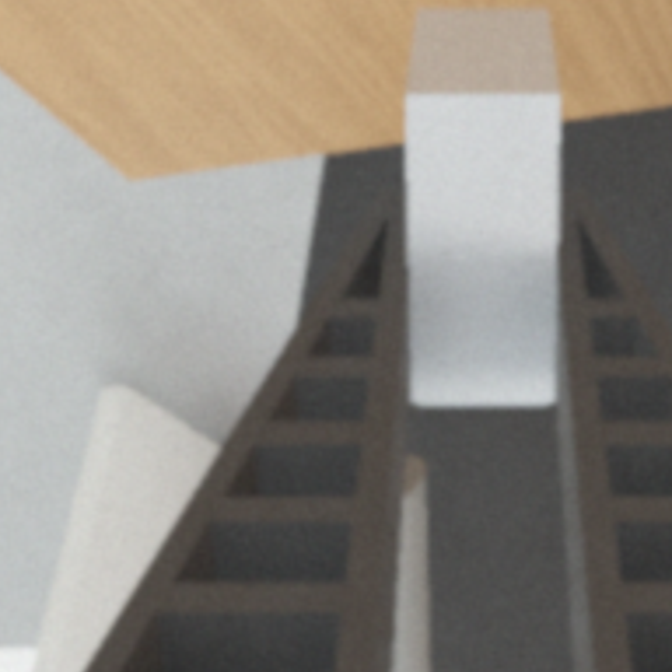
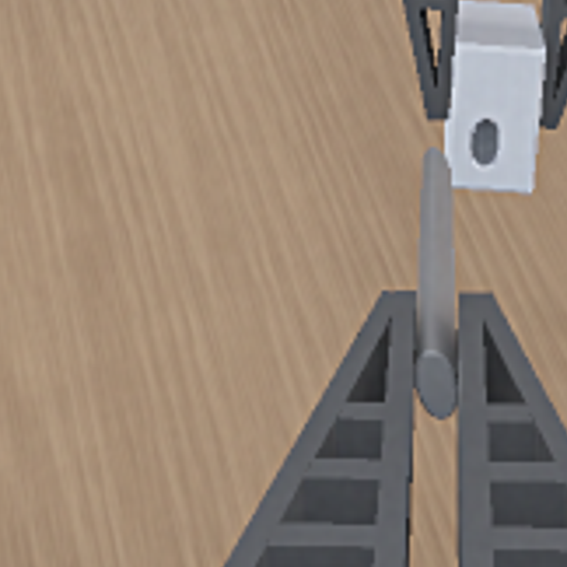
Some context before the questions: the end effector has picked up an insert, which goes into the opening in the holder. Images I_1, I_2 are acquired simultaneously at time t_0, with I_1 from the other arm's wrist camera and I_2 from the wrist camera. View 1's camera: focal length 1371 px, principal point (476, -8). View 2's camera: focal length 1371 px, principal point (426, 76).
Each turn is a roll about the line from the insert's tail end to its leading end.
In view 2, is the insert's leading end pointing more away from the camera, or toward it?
Away
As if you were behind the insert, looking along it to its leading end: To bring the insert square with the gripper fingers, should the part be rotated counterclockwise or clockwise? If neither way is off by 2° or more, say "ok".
Clockwise
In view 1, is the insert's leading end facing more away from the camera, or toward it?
Toward
